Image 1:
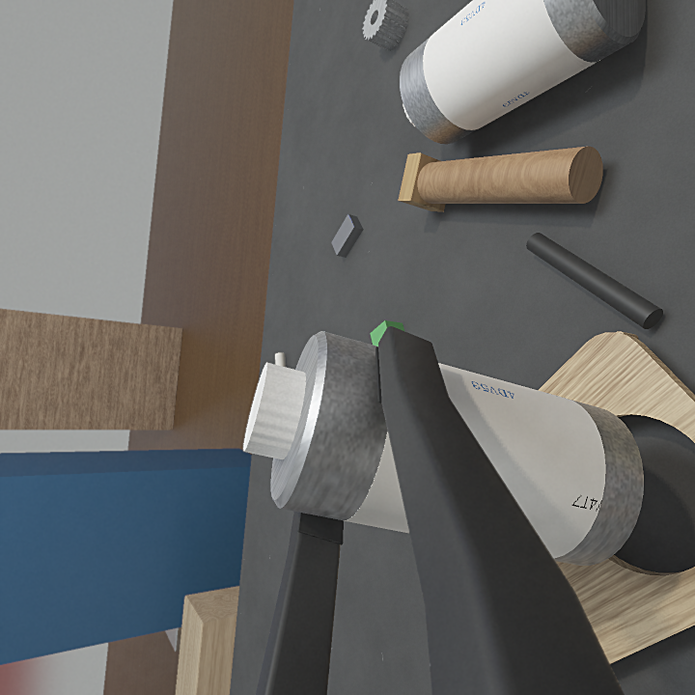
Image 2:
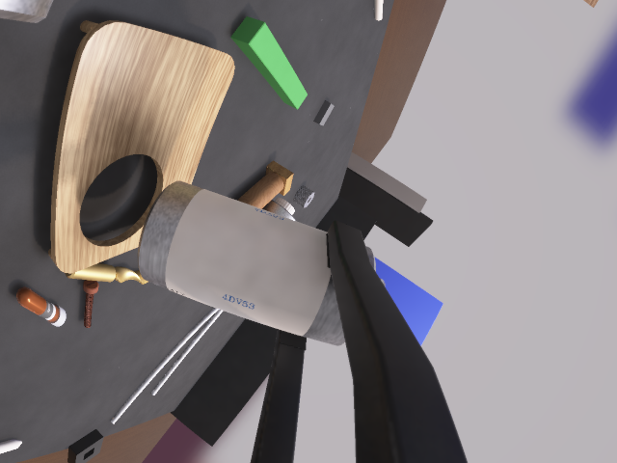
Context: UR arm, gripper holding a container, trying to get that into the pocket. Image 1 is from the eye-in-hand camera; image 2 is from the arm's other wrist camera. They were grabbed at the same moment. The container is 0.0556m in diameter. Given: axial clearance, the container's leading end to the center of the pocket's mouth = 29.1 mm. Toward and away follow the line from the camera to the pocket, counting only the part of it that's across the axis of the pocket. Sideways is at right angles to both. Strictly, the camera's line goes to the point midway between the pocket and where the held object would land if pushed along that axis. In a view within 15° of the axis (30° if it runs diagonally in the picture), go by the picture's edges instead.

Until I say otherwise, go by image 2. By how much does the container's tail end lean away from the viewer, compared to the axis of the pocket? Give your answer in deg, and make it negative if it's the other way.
+11
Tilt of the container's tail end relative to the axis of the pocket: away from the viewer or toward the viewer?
away
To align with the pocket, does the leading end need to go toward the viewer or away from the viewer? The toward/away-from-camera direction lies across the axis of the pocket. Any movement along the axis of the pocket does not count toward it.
toward
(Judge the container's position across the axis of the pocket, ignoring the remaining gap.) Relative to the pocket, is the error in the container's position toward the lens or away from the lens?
Away from the lens
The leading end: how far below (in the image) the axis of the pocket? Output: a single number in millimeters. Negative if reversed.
-2.8
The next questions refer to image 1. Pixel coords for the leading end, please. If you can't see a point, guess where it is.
(584, 483)
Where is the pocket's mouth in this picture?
(634, 491)
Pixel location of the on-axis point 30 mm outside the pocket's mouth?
(589, 497)
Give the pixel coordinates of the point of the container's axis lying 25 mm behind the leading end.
(524, 469)
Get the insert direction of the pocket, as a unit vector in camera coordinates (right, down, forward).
[0.84, 0.09, 0.54]
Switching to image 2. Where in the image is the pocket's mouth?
(124, 202)
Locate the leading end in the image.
(161, 230)
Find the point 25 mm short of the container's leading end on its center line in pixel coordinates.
(203, 245)
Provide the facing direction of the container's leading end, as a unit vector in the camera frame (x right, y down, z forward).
[-0.94, -0.33, -0.11]
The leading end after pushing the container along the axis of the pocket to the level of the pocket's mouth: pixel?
(130, 202)
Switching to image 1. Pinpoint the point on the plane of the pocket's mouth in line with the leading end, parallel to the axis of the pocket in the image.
(627, 479)
